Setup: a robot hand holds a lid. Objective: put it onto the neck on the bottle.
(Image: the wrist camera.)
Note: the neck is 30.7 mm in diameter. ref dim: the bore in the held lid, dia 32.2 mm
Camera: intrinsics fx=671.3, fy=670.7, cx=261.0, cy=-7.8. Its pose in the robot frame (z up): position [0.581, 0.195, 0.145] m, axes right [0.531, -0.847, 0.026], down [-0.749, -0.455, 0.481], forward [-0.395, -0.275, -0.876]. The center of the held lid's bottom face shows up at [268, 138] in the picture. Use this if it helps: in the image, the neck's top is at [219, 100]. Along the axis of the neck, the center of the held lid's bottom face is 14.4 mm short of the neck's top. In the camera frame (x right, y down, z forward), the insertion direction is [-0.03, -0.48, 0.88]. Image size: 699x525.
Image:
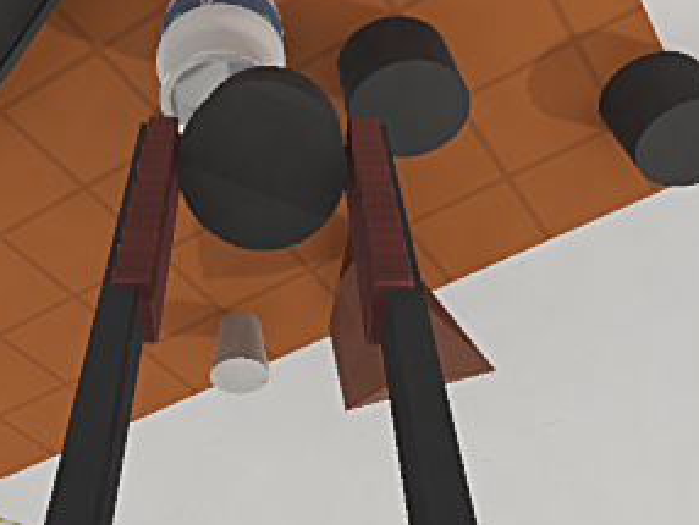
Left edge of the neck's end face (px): [161, 101]
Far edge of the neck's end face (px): [220, 144]
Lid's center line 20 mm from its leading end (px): [262, 160]
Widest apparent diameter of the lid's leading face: 147 px
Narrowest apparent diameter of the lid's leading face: 143 px
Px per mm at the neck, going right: 3.9
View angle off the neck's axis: 37.9°
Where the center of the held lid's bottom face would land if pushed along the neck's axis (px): [266, 100]
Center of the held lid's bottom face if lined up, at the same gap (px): [217, 138]

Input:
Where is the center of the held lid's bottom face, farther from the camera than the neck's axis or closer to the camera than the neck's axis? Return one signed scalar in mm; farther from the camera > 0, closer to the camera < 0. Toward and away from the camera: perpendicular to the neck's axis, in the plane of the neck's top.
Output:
0

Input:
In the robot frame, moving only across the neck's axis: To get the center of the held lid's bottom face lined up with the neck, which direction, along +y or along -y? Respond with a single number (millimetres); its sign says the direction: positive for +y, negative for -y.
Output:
+10

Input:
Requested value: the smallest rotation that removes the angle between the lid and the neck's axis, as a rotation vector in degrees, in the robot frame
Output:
[20, -20, 0]

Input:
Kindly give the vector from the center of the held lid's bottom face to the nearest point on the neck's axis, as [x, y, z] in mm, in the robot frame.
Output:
[-6.3, 10.5, 0.0]

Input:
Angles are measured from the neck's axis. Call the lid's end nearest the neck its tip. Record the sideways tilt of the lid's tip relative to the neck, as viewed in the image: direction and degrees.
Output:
Right, 5.9°

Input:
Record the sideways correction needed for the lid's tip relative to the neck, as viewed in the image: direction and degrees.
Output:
Left, 5.9°

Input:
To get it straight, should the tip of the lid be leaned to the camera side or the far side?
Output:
Lean it 27.6° to the camera side.

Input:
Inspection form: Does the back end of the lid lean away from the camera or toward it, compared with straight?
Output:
The back end leans 27.6° toward the camera.
